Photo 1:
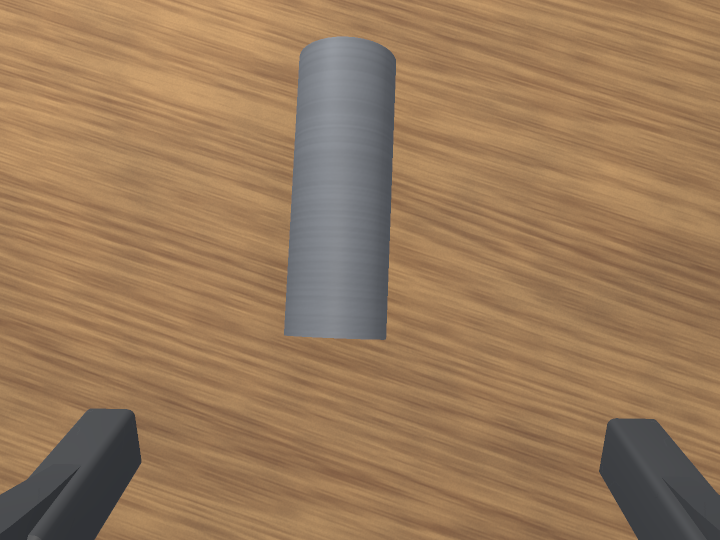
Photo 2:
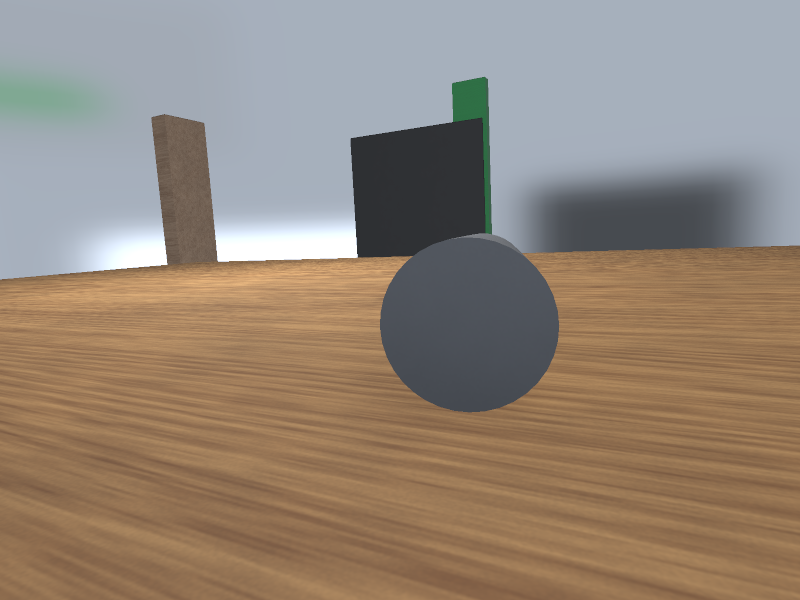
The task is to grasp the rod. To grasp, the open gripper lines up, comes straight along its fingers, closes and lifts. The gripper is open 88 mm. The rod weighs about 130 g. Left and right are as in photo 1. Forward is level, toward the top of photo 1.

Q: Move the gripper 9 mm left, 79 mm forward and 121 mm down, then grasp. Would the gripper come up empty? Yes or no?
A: No

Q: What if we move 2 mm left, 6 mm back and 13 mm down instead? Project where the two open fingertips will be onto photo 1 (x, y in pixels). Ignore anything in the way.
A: [155, 454] and [570, 462]

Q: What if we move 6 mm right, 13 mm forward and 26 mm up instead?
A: [110, 381] and [714, 392]

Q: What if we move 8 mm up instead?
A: [119, 445] and [617, 455]

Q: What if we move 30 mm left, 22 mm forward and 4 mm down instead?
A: [7, 321] and [440, 327]

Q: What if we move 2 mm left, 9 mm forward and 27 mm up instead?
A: [52, 408] and [665, 419]

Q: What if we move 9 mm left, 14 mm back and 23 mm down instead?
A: [137, 478] and [520, 486]

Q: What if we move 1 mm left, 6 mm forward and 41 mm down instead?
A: [199, 384] and [532, 389]
